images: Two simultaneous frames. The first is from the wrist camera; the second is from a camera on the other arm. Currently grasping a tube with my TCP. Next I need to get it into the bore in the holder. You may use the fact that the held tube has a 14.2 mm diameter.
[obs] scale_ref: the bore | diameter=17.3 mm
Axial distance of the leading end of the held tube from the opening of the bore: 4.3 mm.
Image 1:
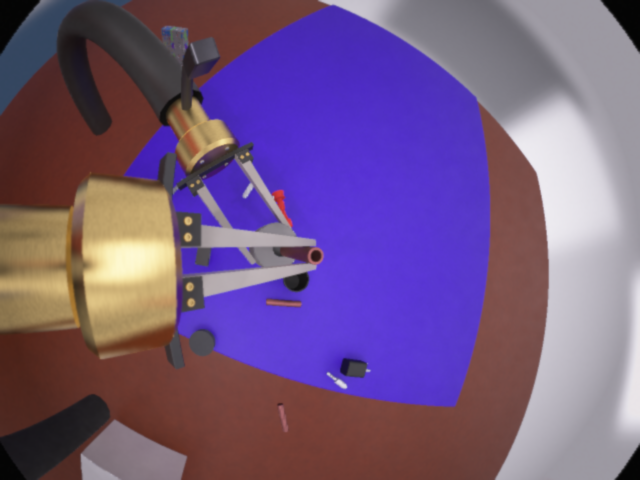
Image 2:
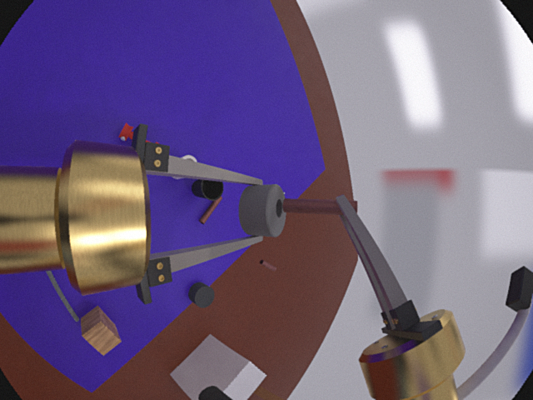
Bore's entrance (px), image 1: (280, 248)
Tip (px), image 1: (286, 250)
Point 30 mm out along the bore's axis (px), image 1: (290, 248)
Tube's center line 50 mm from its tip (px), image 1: (305, 253)
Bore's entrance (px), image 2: (279, 208)
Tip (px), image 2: (284, 205)
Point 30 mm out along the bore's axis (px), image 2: (308, 208)
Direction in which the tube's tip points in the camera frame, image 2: [-0.93, -0.04, 0.37]
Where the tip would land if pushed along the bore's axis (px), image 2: (280, 205)
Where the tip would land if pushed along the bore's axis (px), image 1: (284, 250)

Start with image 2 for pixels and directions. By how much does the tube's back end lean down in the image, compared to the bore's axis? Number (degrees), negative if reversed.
1.9

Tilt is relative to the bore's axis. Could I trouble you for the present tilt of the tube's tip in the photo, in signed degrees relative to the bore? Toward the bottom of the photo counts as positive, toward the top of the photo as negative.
-1.9°

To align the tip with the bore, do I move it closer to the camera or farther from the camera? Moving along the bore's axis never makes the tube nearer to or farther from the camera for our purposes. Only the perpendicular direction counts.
Closer

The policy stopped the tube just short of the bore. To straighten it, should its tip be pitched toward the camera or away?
Its tip should be pitched away from the camera.

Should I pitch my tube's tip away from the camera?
Yes.

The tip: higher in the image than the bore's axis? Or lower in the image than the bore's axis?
Higher
